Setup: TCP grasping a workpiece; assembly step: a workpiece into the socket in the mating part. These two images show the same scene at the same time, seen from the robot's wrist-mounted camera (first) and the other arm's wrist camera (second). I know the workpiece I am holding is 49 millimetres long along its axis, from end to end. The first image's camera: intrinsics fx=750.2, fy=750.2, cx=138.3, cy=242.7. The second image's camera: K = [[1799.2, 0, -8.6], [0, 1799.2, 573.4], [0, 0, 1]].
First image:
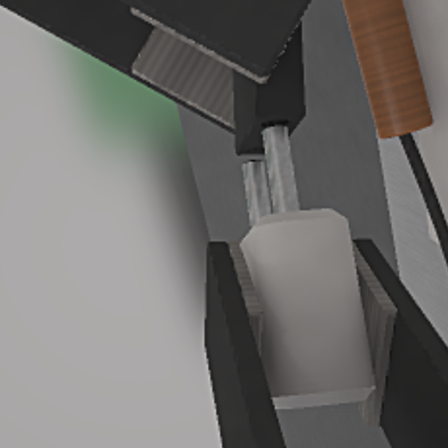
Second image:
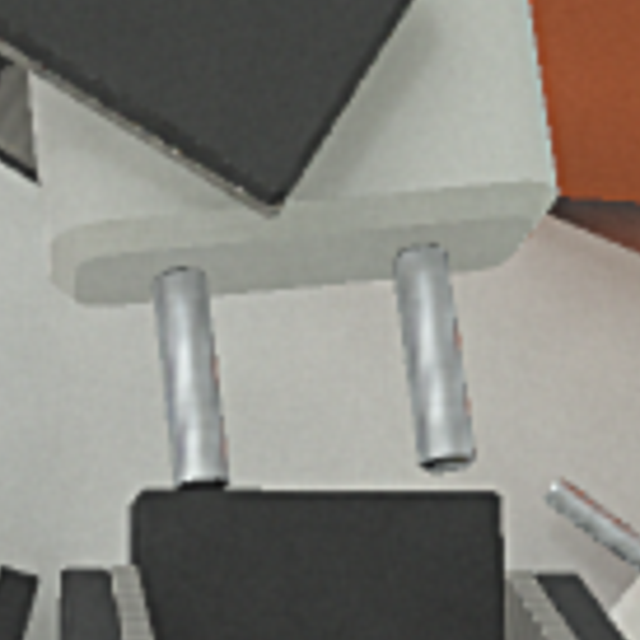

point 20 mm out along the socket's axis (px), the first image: (271, 242)
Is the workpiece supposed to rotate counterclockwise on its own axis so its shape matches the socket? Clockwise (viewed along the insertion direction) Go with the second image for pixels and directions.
yes
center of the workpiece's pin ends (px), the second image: (325, 479)
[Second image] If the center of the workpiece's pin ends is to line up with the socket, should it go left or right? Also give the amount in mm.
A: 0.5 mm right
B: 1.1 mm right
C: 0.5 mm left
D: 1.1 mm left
D
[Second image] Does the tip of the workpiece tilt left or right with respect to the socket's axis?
right
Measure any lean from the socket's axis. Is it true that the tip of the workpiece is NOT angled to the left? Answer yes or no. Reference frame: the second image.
yes
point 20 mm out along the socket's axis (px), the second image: (308, 245)
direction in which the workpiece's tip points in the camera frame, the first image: [-0.10, -0.97, 0.21]
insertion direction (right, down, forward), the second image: [-0.01, 1.00, -0.10]
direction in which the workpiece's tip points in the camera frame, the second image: [0.09, 0.98, -0.18]
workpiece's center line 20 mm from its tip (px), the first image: (277, 248)
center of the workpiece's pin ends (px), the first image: (262, 146)
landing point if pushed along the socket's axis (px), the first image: (262, 139)
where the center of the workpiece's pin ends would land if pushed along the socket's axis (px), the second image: (325, 495)
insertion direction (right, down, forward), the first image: [-0.02, -0.99, 0.12]
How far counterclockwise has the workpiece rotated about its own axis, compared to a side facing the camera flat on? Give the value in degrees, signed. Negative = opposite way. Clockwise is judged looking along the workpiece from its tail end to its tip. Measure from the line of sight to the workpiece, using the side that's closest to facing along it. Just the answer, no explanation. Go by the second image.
10
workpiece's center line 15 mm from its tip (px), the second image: (302, 294)
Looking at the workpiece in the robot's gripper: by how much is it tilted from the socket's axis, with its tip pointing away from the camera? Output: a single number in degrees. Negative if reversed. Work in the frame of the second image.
-4
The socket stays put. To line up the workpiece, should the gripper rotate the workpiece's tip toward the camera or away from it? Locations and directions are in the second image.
Rotate the tip 4° away from the camera.
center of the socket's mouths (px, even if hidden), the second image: (310, 497)
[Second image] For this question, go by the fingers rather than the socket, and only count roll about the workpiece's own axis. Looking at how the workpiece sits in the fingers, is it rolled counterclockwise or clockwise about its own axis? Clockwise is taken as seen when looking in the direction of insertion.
clockwise
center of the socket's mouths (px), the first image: (267, 138)
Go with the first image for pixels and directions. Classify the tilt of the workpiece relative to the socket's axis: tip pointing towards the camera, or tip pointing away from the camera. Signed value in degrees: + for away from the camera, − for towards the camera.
4
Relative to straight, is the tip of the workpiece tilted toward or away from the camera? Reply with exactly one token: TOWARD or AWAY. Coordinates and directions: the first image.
AWAY
